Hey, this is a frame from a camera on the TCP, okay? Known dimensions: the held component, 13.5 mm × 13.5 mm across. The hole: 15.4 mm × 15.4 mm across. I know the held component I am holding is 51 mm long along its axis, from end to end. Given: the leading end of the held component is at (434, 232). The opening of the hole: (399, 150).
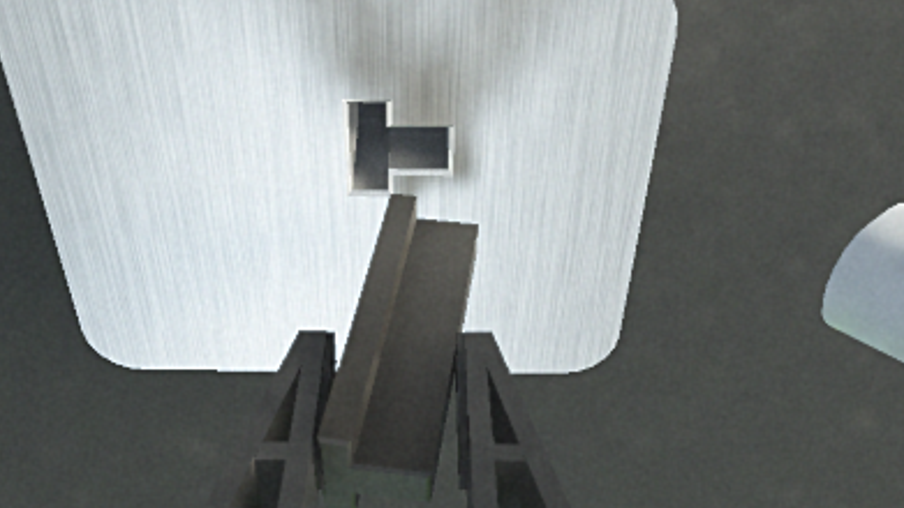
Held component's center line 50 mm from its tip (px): (376, 479)
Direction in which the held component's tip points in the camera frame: [0.14, -0.71, 0.69]
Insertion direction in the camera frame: [-0.01, -0.70, 0.71]
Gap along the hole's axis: 8.4 mm
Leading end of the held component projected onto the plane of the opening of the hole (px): (434, 201)
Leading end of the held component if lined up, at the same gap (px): (398, 180)
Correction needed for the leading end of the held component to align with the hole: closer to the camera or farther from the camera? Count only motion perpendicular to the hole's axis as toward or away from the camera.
Closer
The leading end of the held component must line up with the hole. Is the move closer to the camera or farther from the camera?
Closer
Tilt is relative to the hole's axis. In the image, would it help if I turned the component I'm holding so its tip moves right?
No
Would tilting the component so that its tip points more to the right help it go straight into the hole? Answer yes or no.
no
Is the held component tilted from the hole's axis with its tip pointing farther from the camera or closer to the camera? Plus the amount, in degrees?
Closer, 2°
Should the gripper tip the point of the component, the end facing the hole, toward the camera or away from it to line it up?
Away from it
